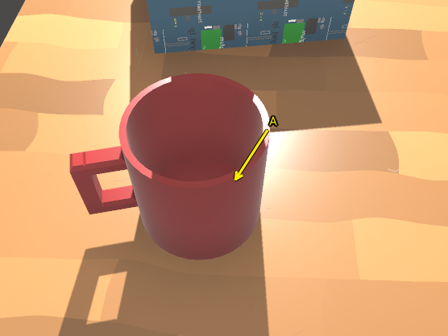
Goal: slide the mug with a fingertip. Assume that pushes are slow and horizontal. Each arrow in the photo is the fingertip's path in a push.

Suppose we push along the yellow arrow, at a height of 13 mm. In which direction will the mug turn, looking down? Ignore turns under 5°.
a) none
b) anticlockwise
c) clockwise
c

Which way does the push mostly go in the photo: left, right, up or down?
down

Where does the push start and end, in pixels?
From (267, 130) to (235, 179)
